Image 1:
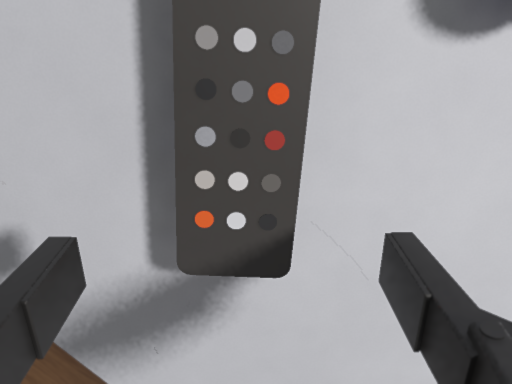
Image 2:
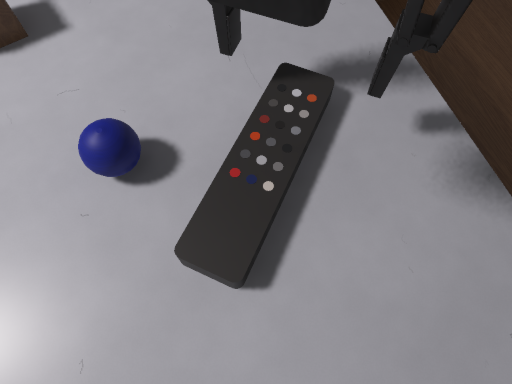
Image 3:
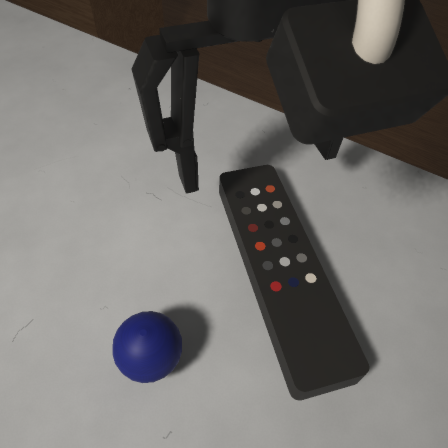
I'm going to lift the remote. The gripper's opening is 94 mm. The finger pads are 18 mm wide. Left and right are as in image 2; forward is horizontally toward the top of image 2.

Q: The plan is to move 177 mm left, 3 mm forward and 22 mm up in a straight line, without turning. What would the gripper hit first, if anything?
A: Nothing
